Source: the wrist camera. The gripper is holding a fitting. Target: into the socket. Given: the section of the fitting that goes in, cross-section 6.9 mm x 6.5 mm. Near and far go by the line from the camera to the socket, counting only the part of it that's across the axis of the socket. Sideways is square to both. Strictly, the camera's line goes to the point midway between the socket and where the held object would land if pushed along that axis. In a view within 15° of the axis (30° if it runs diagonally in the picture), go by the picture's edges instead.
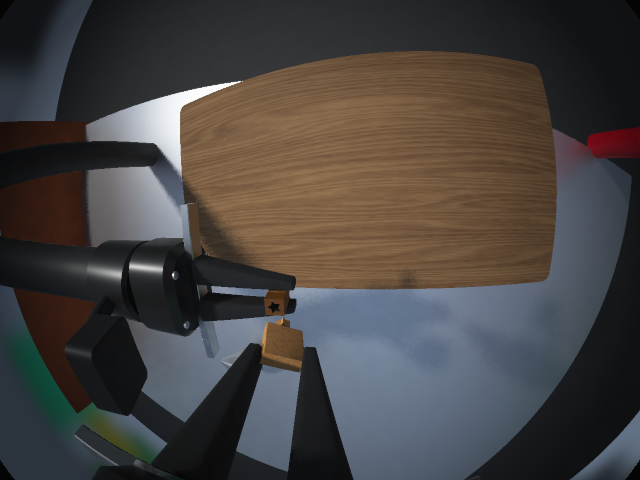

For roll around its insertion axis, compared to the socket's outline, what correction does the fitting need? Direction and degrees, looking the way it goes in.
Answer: Counterclockwise 21°

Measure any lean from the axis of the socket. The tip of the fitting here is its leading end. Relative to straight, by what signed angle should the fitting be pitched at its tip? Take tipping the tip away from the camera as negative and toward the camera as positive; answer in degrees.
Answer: -3°

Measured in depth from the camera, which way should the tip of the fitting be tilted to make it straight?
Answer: Away from the camera

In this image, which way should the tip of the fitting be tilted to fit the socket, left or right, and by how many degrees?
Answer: Right, 9 degrees

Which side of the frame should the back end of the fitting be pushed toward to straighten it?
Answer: Left

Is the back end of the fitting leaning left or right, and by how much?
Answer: Right, 9°

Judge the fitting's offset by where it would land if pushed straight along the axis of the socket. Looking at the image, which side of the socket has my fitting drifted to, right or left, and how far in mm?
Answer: Right, 7.0 mm

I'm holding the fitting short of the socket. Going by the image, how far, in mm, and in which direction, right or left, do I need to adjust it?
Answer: 7.0 mm, left

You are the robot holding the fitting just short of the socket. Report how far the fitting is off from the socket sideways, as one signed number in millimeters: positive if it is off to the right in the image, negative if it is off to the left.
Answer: +7.0 mm
